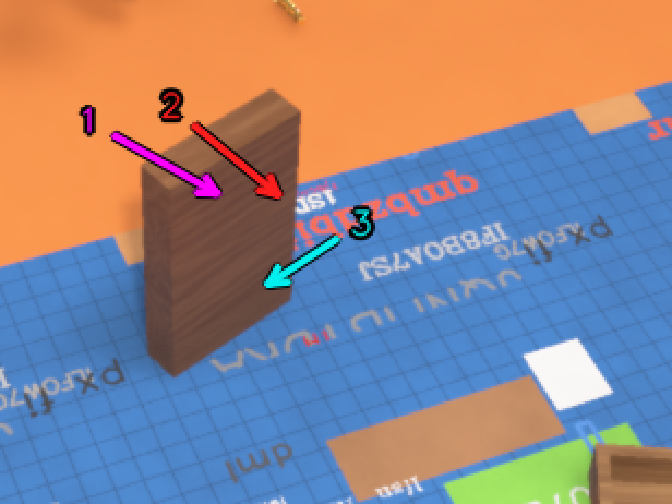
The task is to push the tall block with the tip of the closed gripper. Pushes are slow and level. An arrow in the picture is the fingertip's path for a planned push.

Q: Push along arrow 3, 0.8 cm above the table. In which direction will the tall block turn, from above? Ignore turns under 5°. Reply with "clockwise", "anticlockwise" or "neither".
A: neither
